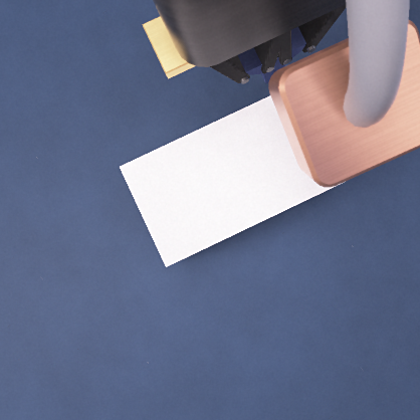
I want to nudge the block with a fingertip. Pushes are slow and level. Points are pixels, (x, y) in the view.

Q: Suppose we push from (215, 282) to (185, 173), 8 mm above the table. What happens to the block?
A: It slides, and turns clockwise by about 35° (seen from above).
